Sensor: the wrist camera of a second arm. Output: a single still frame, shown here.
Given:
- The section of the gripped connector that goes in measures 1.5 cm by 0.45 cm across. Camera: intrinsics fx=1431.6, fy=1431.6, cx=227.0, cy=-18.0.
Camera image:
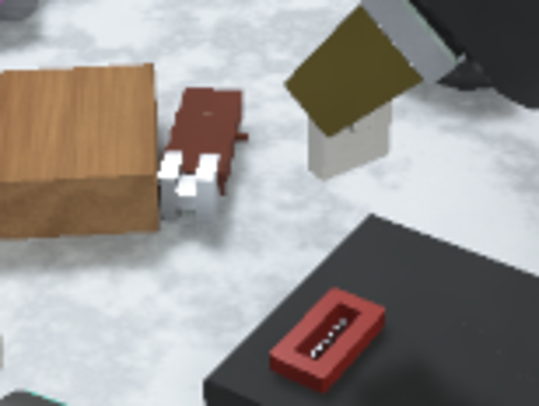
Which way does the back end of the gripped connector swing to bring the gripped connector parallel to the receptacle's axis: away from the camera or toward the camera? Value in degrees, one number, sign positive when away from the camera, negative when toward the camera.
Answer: 1
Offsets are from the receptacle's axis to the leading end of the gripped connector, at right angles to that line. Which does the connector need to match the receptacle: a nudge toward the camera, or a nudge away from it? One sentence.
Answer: It needs a nudge toward the camera.
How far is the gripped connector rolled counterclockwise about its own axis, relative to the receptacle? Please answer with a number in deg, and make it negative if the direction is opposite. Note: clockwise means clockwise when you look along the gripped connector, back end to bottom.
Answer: -22
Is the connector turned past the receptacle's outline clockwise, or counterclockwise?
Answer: clockwise
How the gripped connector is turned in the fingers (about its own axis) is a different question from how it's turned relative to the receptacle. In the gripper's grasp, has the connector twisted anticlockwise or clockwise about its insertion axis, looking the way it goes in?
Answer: Clockwise
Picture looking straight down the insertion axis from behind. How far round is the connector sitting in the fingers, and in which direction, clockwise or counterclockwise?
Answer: 22° clockwise
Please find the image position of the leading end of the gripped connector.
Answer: (348, 163)
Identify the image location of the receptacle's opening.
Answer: (328, 331)
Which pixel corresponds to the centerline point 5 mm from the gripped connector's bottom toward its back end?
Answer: (349, 140)
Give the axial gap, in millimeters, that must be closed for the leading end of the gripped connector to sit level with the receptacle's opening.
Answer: 25.3 mm
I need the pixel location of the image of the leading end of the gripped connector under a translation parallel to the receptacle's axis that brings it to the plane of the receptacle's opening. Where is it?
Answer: (346, 276)
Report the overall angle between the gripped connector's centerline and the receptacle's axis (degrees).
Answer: 2 deg
